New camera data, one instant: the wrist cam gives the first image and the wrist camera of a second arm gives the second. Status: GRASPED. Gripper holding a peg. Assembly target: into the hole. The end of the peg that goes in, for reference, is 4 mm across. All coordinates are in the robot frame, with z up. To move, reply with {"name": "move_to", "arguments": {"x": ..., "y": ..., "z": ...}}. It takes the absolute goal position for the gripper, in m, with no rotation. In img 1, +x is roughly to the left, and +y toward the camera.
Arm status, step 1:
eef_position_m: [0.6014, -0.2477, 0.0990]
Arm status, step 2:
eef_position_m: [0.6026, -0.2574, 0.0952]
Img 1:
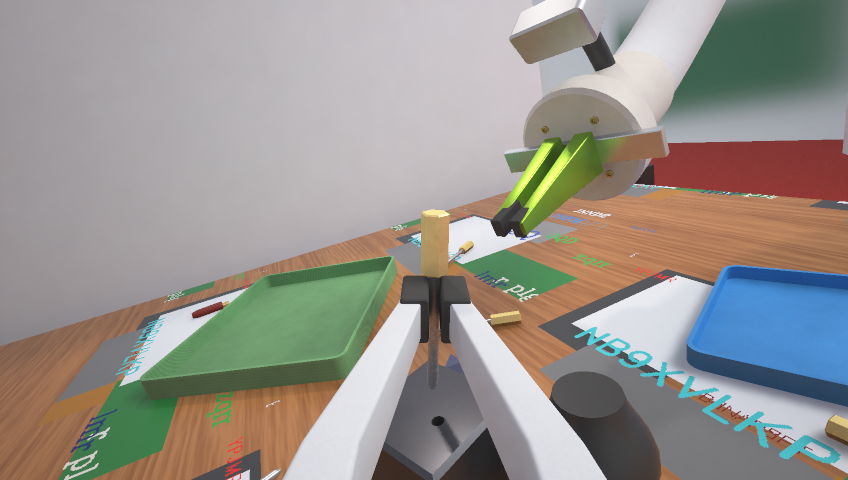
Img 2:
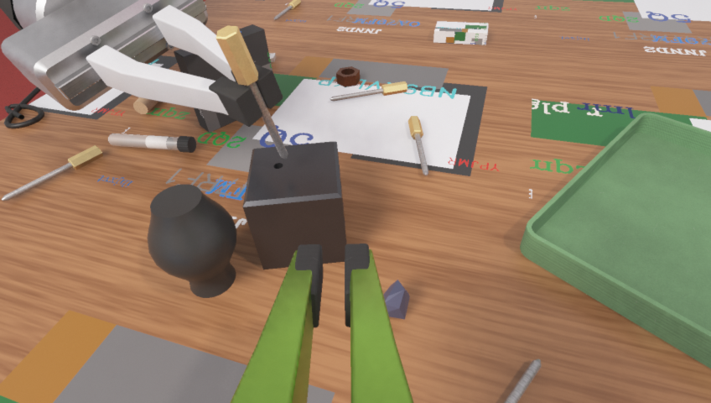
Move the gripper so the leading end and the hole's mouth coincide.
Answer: {"name": "move_to", "arguments": {"x": 0.6028, "y": -0.2497, "z": 0.0868}}

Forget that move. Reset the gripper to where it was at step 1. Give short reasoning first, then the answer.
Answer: Now at [0.6026, -0.2574, 0.0952]
Move by [-0.0012, 0.0097, 0.0038]
x: 0.6026 - 0.0012 = 0.6014
y: -0.2574 + 0.0097 = -0.2477
z: 0.0952 + 0.0038 = 0.0990
So: {"name": "move_to", "arguments": {"x": 0.6014, "y": -0.2477, "z": 0.0990}}
